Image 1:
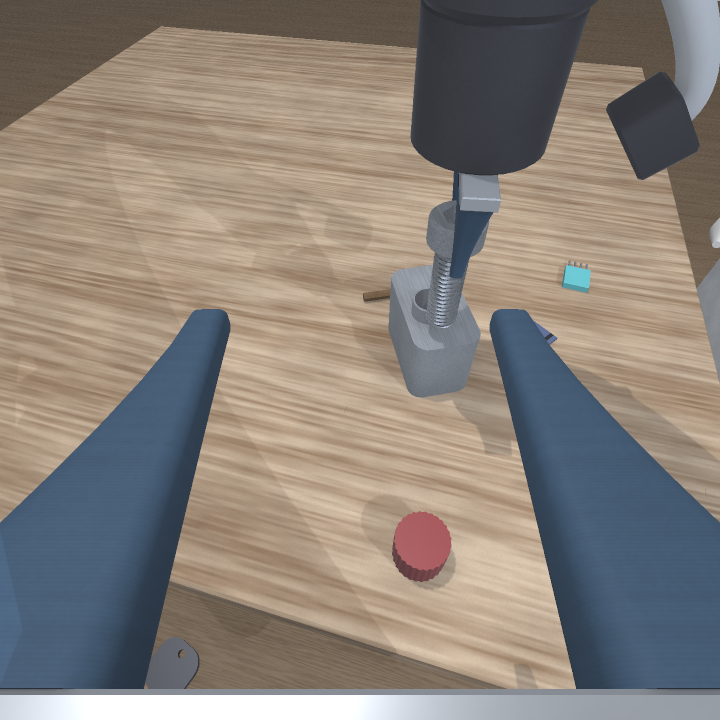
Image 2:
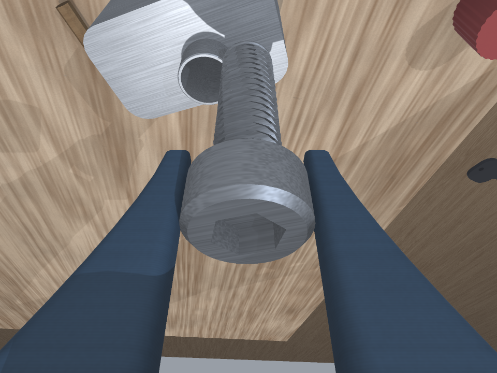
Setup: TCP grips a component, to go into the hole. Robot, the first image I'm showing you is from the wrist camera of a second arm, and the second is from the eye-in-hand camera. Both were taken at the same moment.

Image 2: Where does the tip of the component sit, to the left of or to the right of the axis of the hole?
Right
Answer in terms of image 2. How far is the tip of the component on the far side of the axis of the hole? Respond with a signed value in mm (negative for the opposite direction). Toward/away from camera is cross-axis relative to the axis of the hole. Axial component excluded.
-9.1
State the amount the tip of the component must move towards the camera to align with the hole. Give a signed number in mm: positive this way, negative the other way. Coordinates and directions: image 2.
-9.1
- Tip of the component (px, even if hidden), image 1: (440,318)
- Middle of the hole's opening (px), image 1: (430,299)
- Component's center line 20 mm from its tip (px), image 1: (444,295)
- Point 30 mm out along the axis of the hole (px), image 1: (435,264)
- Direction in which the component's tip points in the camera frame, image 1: [0.01, 0.61, 0.79]
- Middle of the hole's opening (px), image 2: (206,81)
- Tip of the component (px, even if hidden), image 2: (247,64)
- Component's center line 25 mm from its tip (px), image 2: (247,102)
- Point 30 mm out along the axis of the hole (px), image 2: (198,128)
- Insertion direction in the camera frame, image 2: [0.00, -0.75, 0.66]
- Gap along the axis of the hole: 0.2 mm
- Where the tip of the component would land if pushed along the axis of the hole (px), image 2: (247,64)
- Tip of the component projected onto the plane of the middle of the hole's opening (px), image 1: (440,318)
